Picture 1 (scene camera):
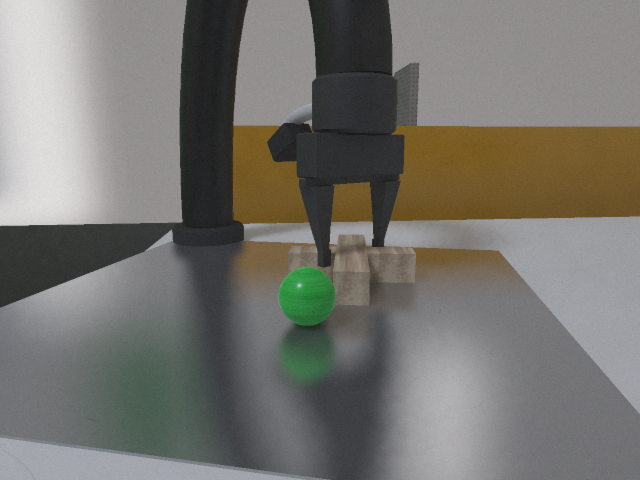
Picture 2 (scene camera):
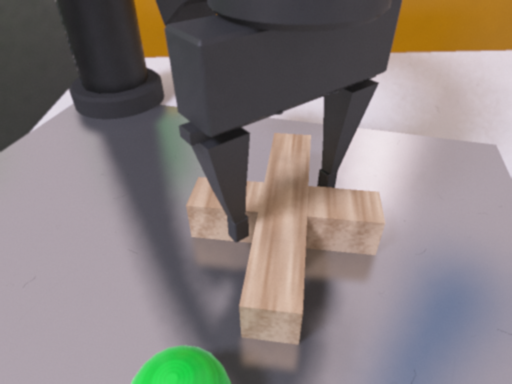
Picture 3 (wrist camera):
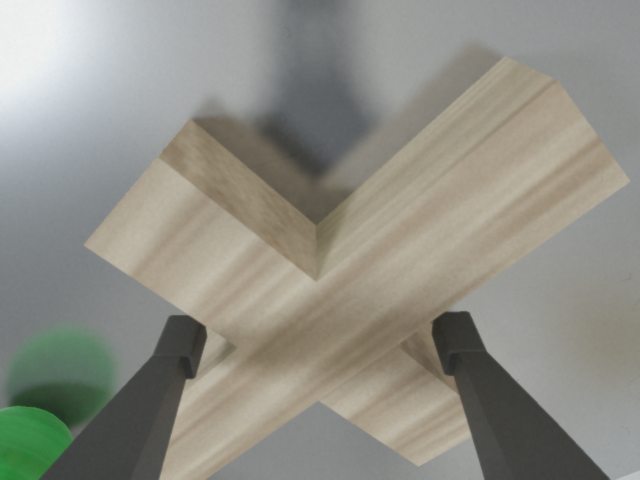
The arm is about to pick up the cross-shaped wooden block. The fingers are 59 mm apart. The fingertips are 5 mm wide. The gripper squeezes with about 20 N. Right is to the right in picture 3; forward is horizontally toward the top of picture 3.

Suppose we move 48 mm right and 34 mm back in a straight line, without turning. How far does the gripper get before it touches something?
About 4 mm
